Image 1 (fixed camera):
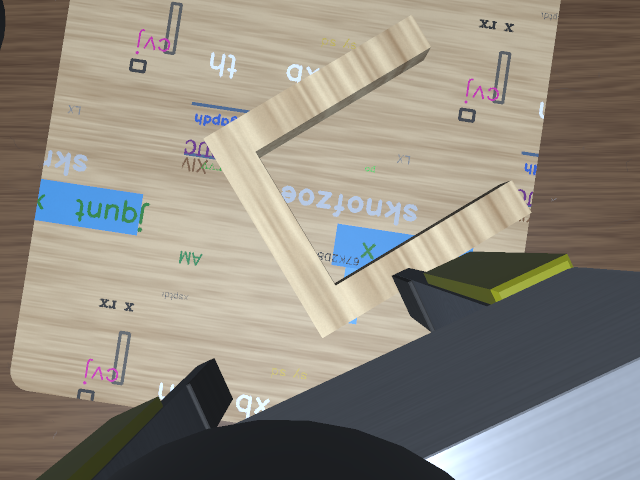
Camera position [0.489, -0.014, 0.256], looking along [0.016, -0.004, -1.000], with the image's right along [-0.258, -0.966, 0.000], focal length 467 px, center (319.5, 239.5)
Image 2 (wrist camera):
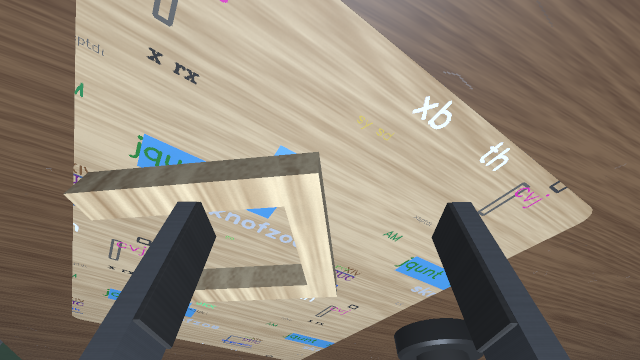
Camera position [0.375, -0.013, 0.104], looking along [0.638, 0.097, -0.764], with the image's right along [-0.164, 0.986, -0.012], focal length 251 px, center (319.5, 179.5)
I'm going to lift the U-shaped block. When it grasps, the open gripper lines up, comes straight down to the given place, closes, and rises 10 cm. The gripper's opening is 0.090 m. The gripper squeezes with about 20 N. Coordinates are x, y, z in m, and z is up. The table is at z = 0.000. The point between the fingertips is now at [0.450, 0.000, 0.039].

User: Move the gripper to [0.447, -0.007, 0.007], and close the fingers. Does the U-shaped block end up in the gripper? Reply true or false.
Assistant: false
